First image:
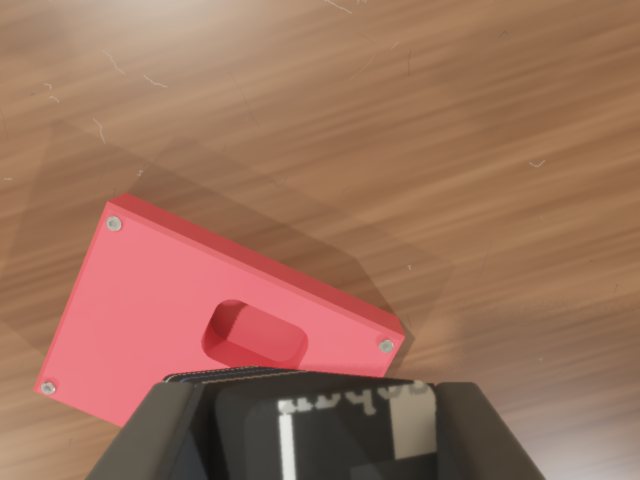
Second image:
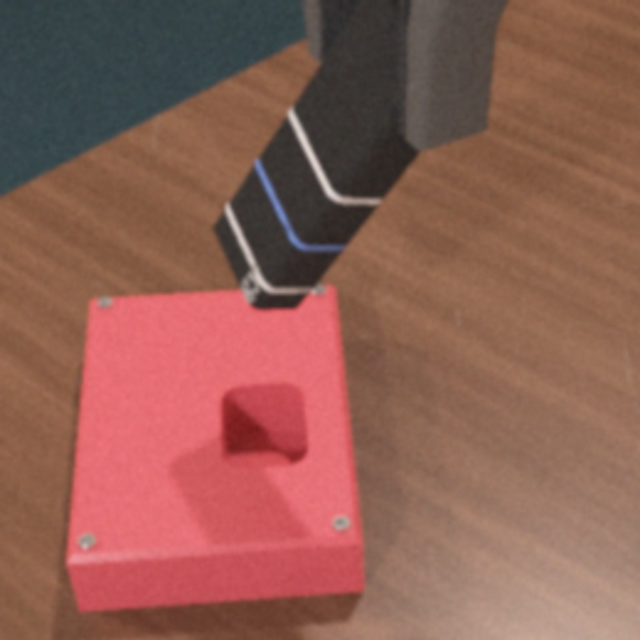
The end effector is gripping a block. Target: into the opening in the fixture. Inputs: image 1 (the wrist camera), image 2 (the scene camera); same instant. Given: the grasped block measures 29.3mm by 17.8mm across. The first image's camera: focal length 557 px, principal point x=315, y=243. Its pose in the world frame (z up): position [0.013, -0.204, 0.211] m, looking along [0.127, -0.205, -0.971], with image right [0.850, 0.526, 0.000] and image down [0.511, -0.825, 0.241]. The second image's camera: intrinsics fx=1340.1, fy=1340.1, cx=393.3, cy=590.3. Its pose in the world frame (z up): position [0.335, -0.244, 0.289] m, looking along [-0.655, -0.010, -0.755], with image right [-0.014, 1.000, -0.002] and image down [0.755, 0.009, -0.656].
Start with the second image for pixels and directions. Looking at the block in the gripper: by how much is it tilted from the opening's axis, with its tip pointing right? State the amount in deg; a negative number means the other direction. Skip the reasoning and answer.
-30
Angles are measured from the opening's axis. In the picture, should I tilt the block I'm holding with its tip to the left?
No
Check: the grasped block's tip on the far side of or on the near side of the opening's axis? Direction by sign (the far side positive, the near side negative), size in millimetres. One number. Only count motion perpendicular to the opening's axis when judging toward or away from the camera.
7.2
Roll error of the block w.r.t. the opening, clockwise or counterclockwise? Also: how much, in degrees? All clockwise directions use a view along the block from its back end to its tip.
counterclockwise, 26°
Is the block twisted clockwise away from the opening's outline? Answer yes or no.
No
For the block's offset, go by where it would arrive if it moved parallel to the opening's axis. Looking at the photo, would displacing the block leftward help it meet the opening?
Yes
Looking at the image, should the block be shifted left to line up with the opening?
Yes
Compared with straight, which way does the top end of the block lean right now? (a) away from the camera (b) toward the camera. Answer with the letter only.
b
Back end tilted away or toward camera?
toward
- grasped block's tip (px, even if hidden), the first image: x=214, y=402
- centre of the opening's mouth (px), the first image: x=254, y=343
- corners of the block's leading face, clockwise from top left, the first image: x=160, y=376, x=261, y=366, x=265, y=426, x=163, y=441
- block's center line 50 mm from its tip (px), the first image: x=269, y=424
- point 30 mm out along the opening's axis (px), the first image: x=244, y=382
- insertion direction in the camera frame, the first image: [0.00, -0.24, 0.97]
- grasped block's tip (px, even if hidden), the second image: x=256, y=267
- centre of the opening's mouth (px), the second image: x=263, y=424
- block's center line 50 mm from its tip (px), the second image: x=348, y=138
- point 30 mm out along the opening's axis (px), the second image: x=255, y=343
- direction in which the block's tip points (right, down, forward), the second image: [-0.53, 0.45, 0.72]
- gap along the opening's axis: 50.3 mm
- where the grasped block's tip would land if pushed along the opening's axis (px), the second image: x=269, y=407
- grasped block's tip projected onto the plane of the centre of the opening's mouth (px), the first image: x=238, y=330
